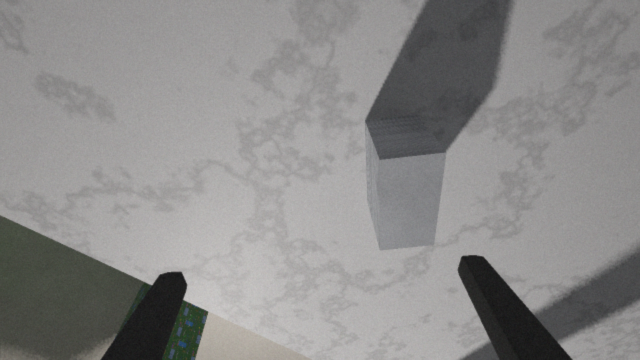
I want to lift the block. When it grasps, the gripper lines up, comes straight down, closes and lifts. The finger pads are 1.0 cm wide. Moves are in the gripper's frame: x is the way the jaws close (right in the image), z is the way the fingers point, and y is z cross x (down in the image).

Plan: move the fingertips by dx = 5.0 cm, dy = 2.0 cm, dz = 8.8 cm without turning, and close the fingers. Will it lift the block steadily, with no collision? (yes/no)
yes

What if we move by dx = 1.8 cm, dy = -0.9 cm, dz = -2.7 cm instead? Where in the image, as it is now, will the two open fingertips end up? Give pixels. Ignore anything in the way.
(213, 337) and (576, 317)

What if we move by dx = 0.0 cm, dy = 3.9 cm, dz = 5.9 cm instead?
(236, 238) and (403, 229)

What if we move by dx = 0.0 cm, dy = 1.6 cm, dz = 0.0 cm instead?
(196, 306) and (450, 292)

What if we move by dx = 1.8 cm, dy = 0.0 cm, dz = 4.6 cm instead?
(254, 195) and (458, 184)

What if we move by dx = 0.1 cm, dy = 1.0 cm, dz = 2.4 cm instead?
(210, 248) and (433, 236)

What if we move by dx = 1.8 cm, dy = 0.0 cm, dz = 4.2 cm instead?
(253, 200) and (461, 188)

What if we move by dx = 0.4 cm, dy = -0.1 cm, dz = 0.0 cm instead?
(194, 275) and (470, 260)
